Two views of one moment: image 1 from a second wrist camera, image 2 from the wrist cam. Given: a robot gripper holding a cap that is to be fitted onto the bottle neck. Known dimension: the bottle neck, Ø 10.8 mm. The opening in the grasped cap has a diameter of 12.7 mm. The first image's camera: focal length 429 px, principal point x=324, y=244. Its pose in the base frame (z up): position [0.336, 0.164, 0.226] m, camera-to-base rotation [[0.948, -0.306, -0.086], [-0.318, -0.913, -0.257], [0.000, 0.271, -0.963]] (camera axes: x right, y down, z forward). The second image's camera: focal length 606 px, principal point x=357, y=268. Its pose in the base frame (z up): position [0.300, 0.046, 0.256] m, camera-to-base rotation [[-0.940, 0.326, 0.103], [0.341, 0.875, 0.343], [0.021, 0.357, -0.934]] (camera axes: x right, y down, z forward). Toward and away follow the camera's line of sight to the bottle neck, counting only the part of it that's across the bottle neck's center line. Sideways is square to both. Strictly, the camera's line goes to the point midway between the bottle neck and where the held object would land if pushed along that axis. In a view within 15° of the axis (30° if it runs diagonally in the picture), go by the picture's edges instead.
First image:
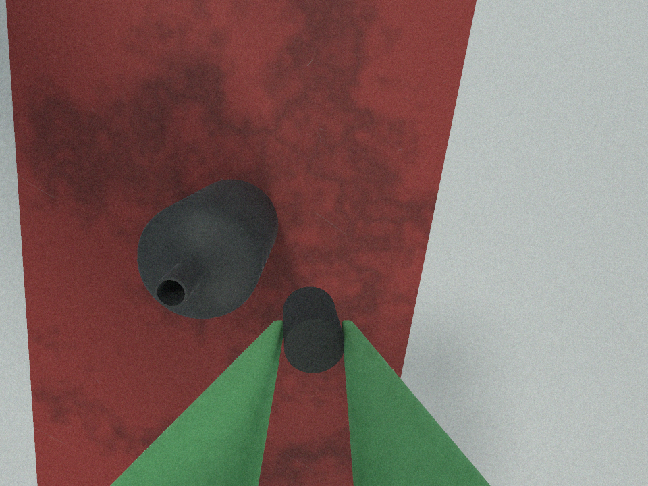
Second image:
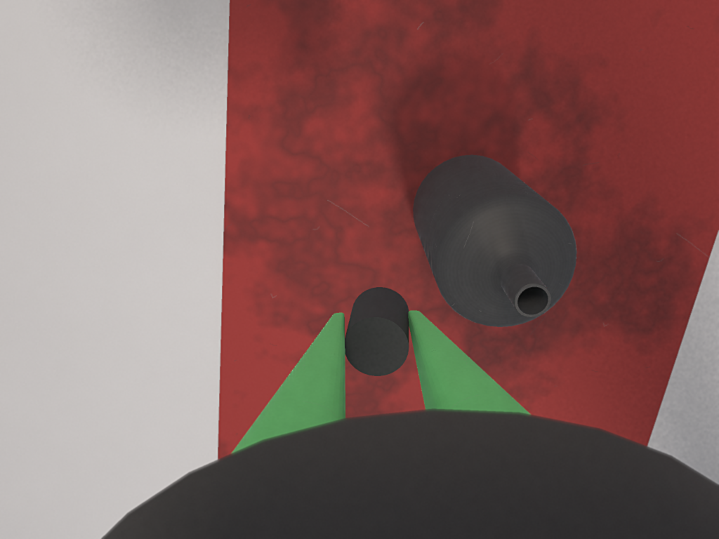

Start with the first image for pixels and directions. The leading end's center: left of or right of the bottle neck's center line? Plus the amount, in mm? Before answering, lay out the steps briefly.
Leading end at x=309, y=310, bottle neck at x=170, y=293
Gap along the axis ≈ 9.0 mm
Pushed straight on, it lands at x=310, y=298
Its miss has a component of 127.3 px right
Scale that way ≈ 3.17 px/mm
Offset = 127.3 / 3.17 = 40.2 mm
Answer: right, 40.2 mm

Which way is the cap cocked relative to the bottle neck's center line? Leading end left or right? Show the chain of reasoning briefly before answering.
Leading end at x=309, y=310
20 mm back along its center line: x=314, y=345
If it were straight, that would be at x=306, y=342
The difference has a component of 8.6 px right
At about 3.87 px/mm, that's 8.6 / 3.87 = 2.2 mm
Its back end leans asin(2.2 / 20) = 6° that way, so its leading end points left
Answer: left
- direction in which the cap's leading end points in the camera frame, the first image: [-0.10, -0.31, 0.95]
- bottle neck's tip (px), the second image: x=532, y=300
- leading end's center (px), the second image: x=380, y=313
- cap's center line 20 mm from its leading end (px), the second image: x=376, y=346
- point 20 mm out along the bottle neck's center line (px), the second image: x=555, y=332
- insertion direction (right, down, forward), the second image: [-0.02, -0.36, 0.93]
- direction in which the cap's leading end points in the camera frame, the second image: [0.08, -0.32, 0.94]
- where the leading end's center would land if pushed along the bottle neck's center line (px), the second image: x=378, y=300
